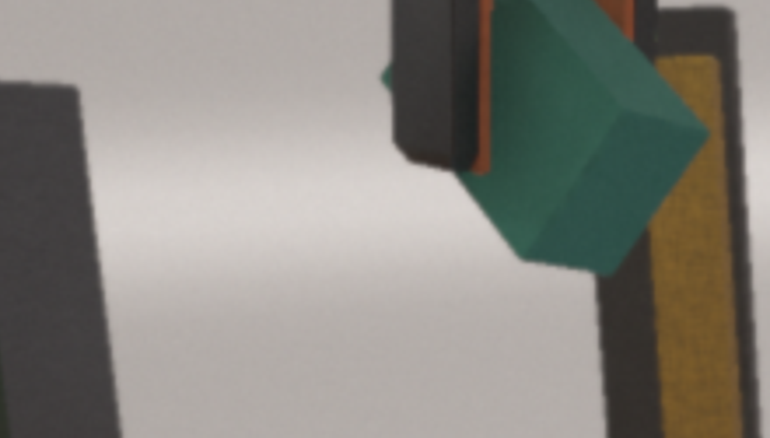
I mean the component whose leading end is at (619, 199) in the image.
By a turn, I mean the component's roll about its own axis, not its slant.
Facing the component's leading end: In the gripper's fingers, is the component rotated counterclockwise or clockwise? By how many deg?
15° clockwise
